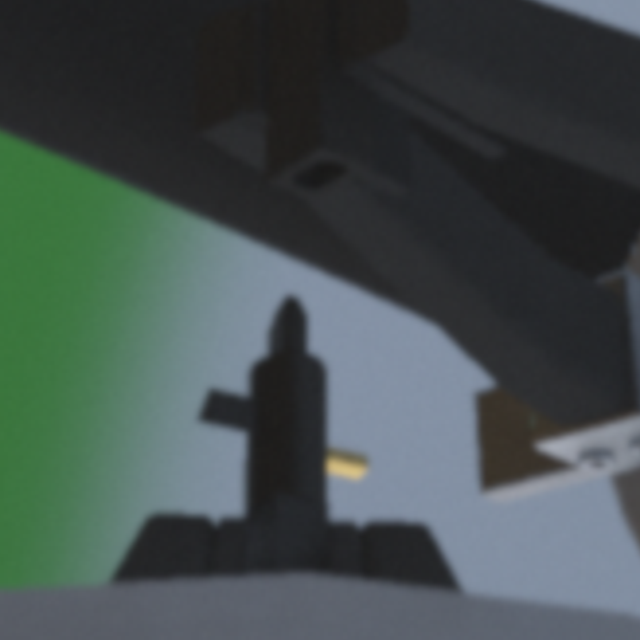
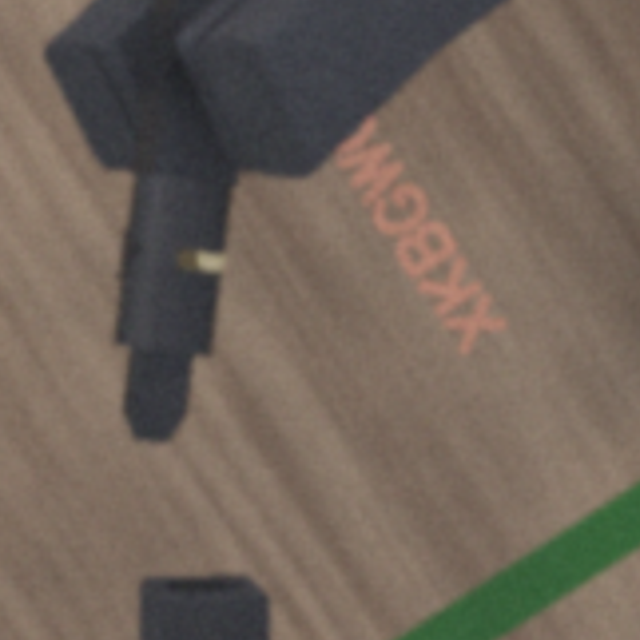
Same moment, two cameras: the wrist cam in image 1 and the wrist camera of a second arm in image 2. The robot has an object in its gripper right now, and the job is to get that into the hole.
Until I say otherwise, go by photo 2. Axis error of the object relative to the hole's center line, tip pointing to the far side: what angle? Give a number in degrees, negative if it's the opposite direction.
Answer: -5
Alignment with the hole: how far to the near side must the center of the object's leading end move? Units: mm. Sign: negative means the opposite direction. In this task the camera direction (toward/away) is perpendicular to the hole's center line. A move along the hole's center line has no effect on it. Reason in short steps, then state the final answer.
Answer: Photo 2: tip at (150, 441), hole at (204, 584)
Photo 1: tip at (288, 303), hole at (319, 175)
Let g be the gap along the axis, d the offset away from photo 2's camera, and s the offset to the right in photo 2
s ≈ -4.4 mm
In photo 2 it looks 10.6 mm out along the axis: 0.97 g + 0.23 d = 10.6
In photo 1 it looks -2.6 mm across the axis (right is positive): -0.68 d + 0.73 s = -2.6
Solving: g = 11.1 mm, d = -0.9 mm
Answer: -0.9
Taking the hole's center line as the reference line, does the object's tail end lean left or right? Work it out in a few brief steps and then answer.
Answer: Tip at (150, 441)
20 mm back along its center line: (182, 187)
If it were straight, that would be at (154, 185)
The difference has a component of 28.6 px right
At about 12.6 px/mm, that's 28.6 / 12.6 = 2.3 mm
Its tail end leans asin(2.3 / 20) = 7° that way, so its tip points left
Answer: right
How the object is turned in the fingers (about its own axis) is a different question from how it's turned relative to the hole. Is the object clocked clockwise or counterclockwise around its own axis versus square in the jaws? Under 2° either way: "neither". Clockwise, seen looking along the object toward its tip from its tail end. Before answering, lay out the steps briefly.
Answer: Across its tip, its midline runs from (134, 439) to (167, 443)
Square in the fingers, that would run from (138, 440) to (163, 442)
So it's rolled about 23° clockwise
Answer: clockwise
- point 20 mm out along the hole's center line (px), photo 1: (314, 383)
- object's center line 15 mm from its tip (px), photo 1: (286, 456)
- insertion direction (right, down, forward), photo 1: [0.04, -0.80, 0.60]
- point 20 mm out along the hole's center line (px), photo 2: (207, 327)
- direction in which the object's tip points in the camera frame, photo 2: [-0.13, 0.98, -0.15]
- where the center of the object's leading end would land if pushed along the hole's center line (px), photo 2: (148, 586)
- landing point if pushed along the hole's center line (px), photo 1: (291, 193)
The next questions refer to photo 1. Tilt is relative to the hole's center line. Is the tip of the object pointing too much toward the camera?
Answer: No
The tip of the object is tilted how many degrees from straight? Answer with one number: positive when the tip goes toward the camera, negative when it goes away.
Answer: -8°
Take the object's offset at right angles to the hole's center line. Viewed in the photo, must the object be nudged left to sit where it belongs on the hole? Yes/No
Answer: No
